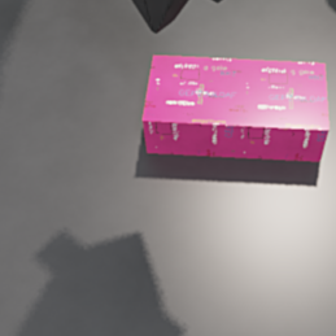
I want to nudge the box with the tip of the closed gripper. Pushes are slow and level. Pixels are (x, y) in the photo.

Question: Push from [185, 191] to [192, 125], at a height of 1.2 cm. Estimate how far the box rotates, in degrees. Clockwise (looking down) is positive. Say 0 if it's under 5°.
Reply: 23
